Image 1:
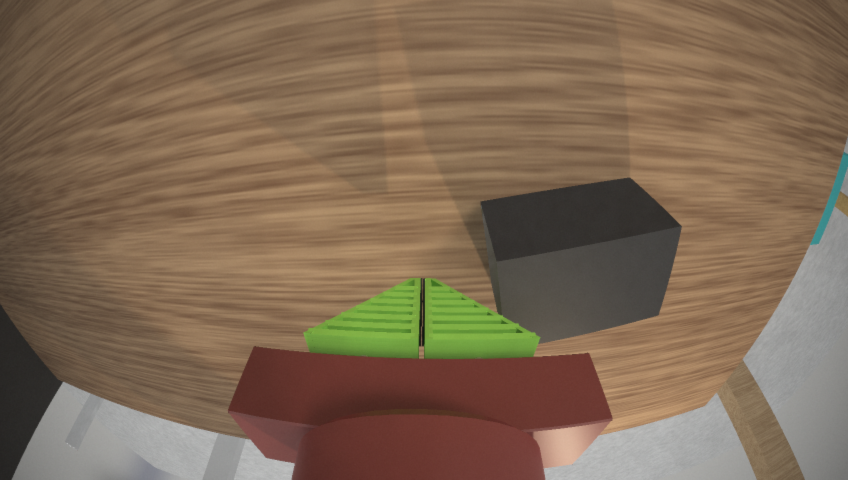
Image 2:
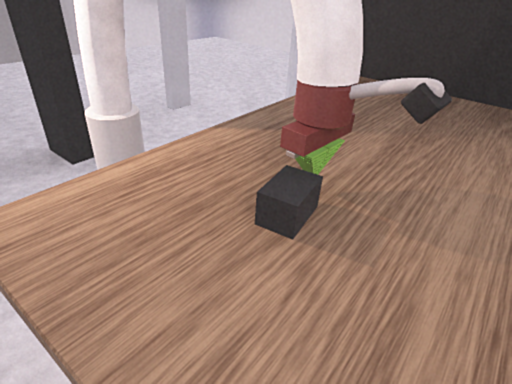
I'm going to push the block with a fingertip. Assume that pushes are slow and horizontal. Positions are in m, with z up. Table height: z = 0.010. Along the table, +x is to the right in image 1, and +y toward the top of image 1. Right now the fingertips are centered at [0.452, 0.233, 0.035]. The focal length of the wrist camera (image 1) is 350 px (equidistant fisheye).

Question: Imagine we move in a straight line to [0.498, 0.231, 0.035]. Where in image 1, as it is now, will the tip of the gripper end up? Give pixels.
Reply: [529, 292]

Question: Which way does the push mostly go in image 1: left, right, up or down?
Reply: right

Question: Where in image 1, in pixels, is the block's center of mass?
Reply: [575, 259]

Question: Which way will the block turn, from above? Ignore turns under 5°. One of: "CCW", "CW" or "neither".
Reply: CCW

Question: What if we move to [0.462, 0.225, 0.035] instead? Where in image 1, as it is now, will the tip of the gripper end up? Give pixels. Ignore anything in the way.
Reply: [445, 304]

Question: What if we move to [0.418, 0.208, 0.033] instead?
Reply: [351, 325]
